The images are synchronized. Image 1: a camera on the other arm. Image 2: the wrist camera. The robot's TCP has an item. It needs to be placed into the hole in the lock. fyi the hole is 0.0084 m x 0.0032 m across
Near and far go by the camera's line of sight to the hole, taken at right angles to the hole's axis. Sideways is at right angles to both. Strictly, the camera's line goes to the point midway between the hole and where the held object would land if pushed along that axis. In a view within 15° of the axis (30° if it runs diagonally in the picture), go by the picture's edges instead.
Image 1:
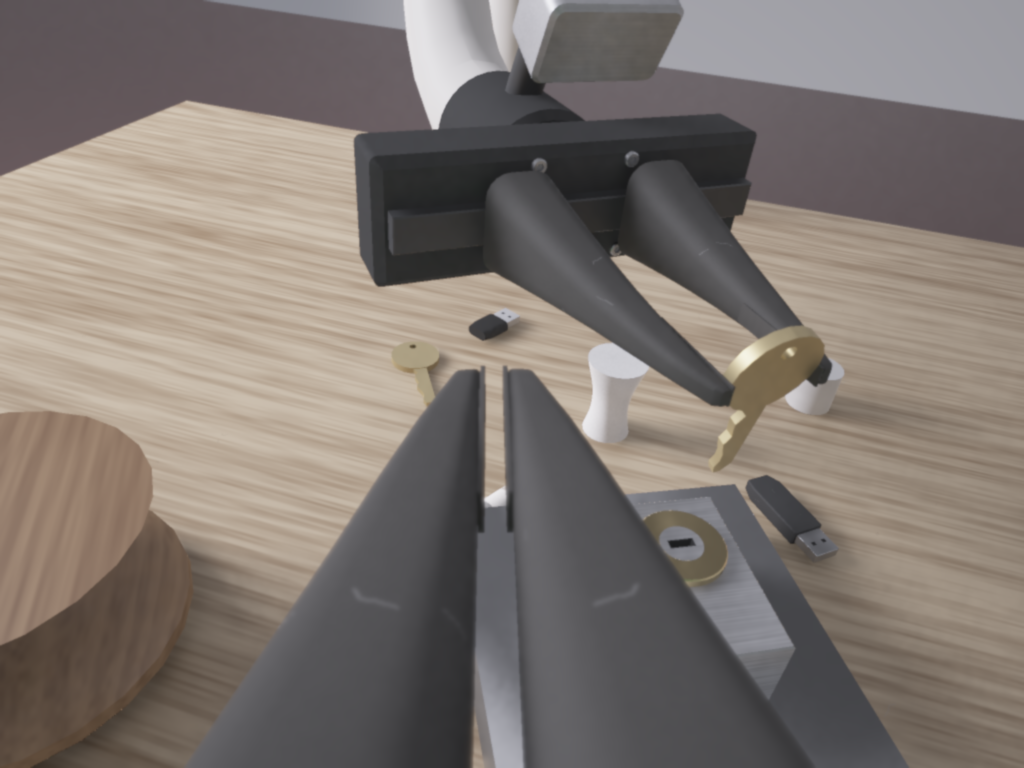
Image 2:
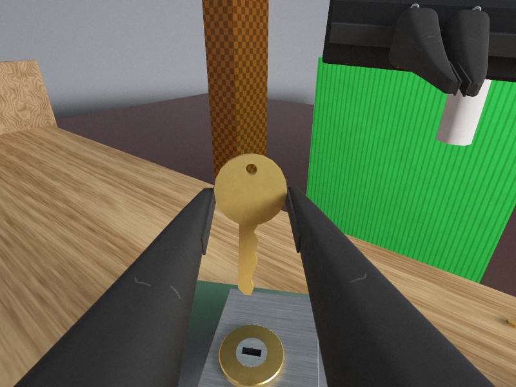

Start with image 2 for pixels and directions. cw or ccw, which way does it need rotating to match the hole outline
cw

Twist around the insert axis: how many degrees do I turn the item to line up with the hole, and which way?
11°, clockwise

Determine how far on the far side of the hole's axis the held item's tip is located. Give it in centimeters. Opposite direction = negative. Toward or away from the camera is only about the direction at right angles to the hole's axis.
+0.2

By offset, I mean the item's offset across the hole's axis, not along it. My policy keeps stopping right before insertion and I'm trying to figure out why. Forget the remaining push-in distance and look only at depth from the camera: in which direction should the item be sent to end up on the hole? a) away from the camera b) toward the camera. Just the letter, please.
b

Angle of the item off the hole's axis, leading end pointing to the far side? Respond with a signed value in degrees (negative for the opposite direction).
-13

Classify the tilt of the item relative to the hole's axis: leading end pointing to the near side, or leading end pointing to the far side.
near side

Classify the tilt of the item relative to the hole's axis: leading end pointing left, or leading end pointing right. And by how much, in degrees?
left, 2 deg

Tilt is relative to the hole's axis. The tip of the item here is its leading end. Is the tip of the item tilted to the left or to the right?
The tip is tilted to the left.
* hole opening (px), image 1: (681, 543)
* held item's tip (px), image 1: (714, 468)
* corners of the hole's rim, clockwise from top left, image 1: (666, 540), (692, 537), (696, 545), (670, 548)
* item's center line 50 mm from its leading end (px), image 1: (785, 345)
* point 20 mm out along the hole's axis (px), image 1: (696, 497)
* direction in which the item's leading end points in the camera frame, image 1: [-0.12, 0.65, 0.75]
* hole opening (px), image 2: (251, 351)
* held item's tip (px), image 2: (247, 293)
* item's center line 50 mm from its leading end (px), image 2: (251, 166)
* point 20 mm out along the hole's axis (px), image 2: (251, 320)
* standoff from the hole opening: 3.3 cm
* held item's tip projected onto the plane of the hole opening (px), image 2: (248, 347)
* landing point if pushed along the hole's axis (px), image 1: (688, 546)

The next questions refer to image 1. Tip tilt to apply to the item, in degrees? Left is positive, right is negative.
-8°

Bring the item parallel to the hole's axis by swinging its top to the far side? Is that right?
yes

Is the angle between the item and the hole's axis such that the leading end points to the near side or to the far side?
far side
